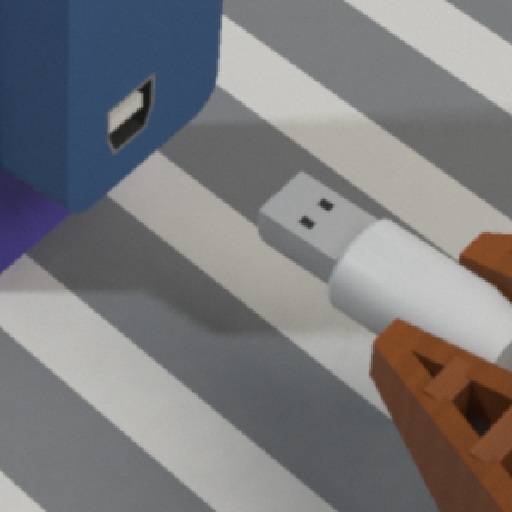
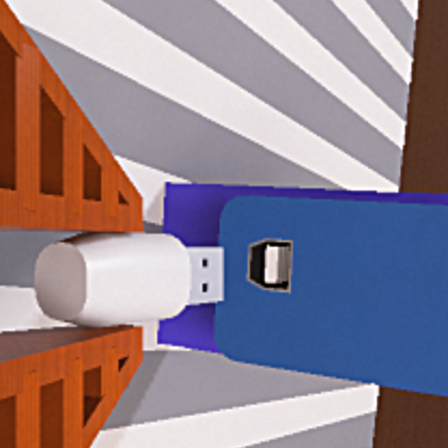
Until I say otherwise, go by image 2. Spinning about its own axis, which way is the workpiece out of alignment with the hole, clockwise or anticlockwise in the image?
It's out anticlockwise.
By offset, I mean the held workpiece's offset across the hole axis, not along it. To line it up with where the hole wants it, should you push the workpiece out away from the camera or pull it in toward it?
Pull in
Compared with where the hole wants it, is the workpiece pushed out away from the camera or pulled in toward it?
Pushed out
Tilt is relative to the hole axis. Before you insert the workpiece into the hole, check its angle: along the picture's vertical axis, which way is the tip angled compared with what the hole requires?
Down
